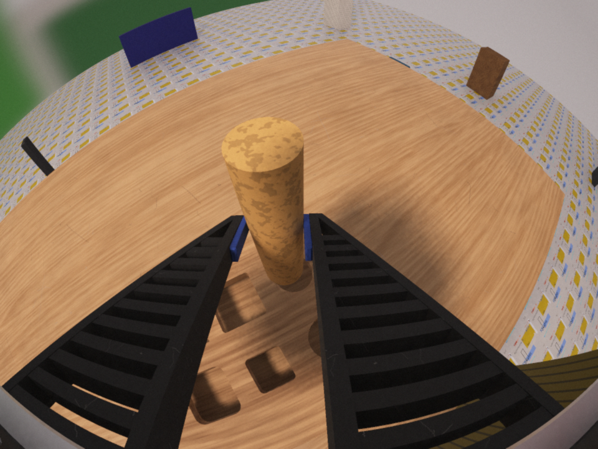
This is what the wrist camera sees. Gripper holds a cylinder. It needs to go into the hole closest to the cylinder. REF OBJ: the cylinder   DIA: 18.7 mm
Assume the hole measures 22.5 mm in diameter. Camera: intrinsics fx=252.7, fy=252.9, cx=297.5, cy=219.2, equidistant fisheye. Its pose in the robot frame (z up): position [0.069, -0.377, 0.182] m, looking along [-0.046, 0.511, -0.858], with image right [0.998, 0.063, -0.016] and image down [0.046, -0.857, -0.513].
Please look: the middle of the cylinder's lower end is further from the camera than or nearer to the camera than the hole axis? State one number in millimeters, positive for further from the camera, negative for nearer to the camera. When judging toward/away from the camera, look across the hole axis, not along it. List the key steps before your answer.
Lower end at [284, 267], hole at [293, 272]
Gap along the axis ≈ 21.6 mm
Pushed straight in, it lands at [286, 280]
Its miss has a component of 6.4 px nearer to the camera
Scale that way ≈ 1.65 px/mm
Offset = 6.4 / 1.65 = 3.9 mm
Final answer: -3.9
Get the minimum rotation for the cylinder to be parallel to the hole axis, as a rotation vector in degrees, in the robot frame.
[0, 0, 0]
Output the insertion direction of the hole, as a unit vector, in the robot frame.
[0.00, 0.00, -1.00]
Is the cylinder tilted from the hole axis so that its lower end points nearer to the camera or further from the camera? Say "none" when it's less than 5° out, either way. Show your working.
Lower end at [284, 267]
50 mm back along its center line: [274, 212]
If it were straight, that would be at [274, 212]
The difference has a component of 0.0 px nearer to the camera
At about 2.65 px/mm, that's 0.0 / 2.65 = 0.0 mm
Its top leans asin(0.0 / 50) = 0° that way
Final answer: none
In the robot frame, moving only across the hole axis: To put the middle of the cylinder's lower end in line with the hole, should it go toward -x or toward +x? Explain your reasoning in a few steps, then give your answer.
Move to the right ≈ 4.5 mm, along [0.98, 0.21, 0.00]
Move further from the camera ≈ 3.9 mm, along [-0.21, 0.98, 0.00]
x: 4.5 × 0.98 + 3.9 × -0.21 = 3.6 mm
Final answer: +x
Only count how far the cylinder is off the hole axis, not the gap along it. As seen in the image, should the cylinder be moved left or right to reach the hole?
Right
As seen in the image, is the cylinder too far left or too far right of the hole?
Too far left
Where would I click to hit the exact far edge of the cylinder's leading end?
[281, 250]
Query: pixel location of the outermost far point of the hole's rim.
[290, 254]
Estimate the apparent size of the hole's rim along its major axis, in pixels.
39 px
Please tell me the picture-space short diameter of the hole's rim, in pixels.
36 px
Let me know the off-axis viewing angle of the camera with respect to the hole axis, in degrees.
19°
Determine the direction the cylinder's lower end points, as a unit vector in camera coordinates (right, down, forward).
[0.02, 0.51, 0.86]
